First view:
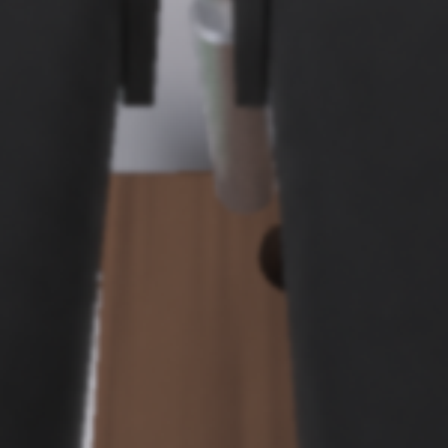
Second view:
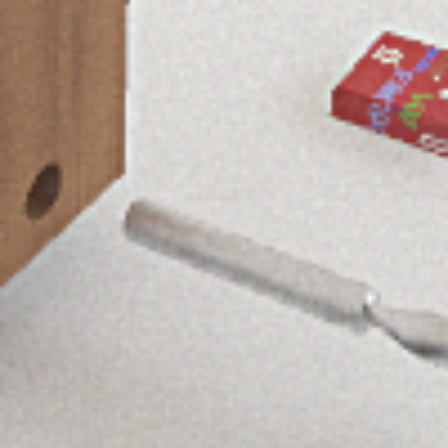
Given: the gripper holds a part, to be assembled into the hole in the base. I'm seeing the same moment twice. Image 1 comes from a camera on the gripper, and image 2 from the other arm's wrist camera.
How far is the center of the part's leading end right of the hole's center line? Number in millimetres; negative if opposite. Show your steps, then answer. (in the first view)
Leading end at (246, 188), hole at (298, 255)
Gap along the axis ≈ 11.0 mm
Pushed straight in, it lands at (246, 232)
Its miss has a component of 51.9 px left
Scale that way ≈ 8.8 px/mm
Offset = 51.9 / 8.8 = 5.9 mm
Final answer: -5.9

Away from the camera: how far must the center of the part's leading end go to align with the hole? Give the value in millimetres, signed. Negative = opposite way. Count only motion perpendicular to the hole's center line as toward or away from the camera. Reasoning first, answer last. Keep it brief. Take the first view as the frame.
The first view: leading end at (246, 188), hole at (298, 255)
The second view: leading end at (132, 217), hole at (44, 193)
Let g be the gap along the axis, d the offset away from the first view's camera, and s the offset to the right in the first view
s ≈ -5.9 mm
In the first view it looks 6.5 mm out along the axis: 0.4 g + 0.92 d + 0.04 s = 6.5
In the second view it looks 12.6 mm out along the axis: 0.89 g + 0.31 d - 0.34 s = 12.6
Solving: g = 11.0 mm, d = 2.5 mm
Final answer: -2.5

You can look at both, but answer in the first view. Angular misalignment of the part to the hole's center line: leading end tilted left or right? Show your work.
Leading end at (246, 188)
30 mm back along its center line: (228, 42)
If it were straight, that would be at (244, 42)
The difference has a component of 16.3 px left
At about 10.8 px/mm, that's 16.3 / 10.8 = 1.5 mm
Its tail end leans asin(1.5 / 30) = 3° that way, so its leading end points right
Final answer: Right
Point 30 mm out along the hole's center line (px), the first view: (305, 126)
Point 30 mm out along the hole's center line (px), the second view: (231, 278)
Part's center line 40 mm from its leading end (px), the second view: (402, 325)
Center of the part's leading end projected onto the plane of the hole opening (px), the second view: (67, 188)

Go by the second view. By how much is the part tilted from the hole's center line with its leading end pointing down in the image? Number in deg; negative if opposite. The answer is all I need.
2
